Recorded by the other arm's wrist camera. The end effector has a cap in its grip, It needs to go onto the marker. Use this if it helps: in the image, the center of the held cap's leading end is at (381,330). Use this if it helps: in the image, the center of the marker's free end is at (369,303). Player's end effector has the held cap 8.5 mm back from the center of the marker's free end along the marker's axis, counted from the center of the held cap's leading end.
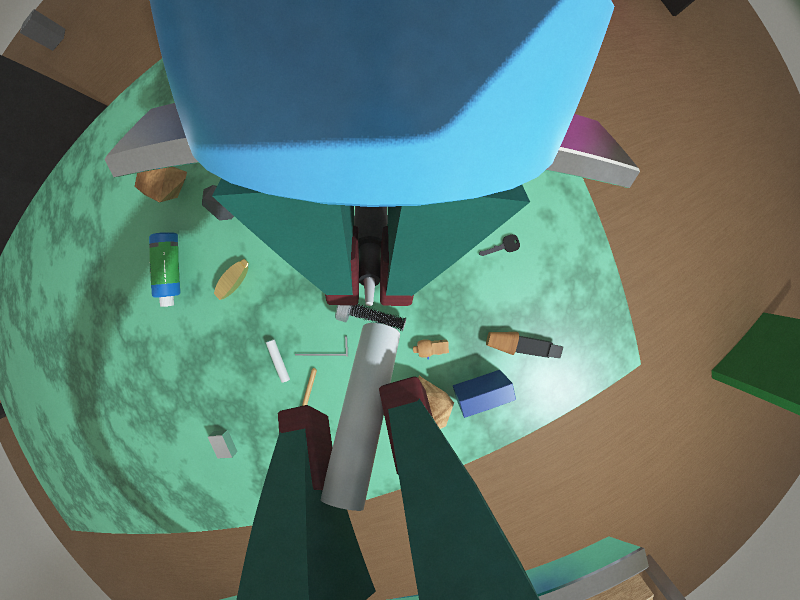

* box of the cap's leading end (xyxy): [362, 322, 400, 338]
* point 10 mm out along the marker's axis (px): (369,333)
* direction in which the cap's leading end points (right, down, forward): [0.19, -0.85, 0.49]
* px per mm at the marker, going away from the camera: 1.8
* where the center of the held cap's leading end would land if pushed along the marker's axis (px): (381,305)
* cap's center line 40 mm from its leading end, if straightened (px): (384,473)
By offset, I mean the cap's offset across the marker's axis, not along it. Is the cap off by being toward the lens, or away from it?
Away from the lens, 1.0 mm.
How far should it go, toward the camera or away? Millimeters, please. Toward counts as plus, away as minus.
+1.0 mm
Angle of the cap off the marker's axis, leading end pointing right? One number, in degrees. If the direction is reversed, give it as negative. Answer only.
13
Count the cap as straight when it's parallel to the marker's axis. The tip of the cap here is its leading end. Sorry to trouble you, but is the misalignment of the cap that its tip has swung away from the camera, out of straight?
No
